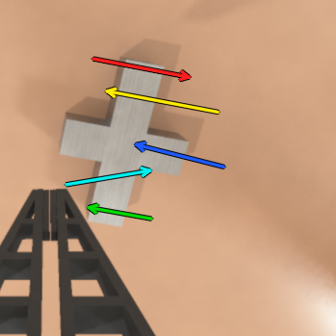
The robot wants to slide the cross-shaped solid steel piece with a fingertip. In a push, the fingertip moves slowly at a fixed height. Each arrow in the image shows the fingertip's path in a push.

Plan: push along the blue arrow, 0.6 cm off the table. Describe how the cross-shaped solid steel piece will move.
It slides along with almost no turn.
